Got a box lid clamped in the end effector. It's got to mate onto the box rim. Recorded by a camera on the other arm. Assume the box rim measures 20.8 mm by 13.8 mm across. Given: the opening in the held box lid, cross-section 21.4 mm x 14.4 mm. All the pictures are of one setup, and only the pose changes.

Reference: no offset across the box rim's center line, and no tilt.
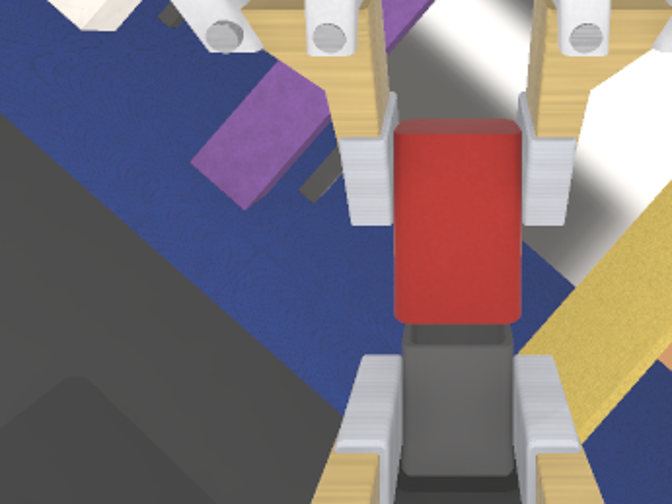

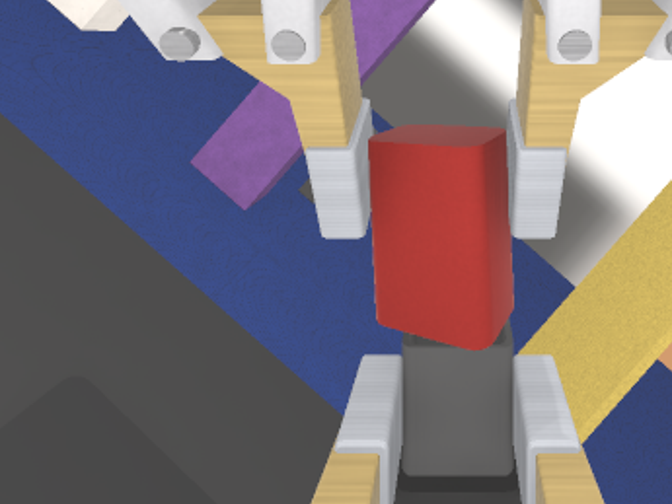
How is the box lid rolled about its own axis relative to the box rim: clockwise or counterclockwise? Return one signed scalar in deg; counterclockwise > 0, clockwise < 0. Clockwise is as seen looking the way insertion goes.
-26
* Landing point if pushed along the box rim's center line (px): (445, 332)

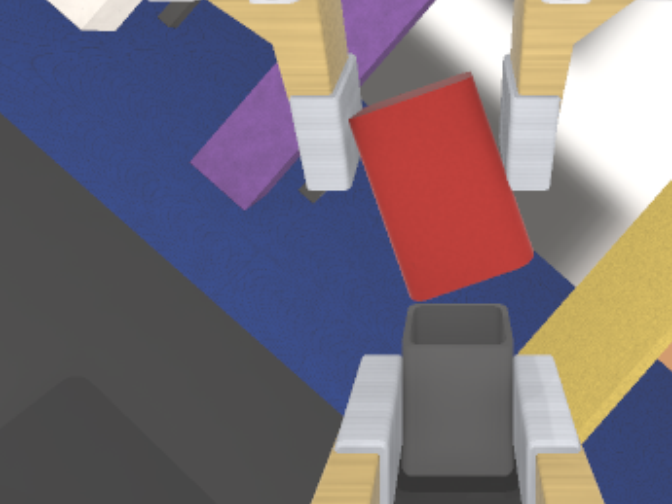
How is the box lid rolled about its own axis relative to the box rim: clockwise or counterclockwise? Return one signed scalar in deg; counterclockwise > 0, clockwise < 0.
0
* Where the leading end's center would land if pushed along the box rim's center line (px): (471, 331)
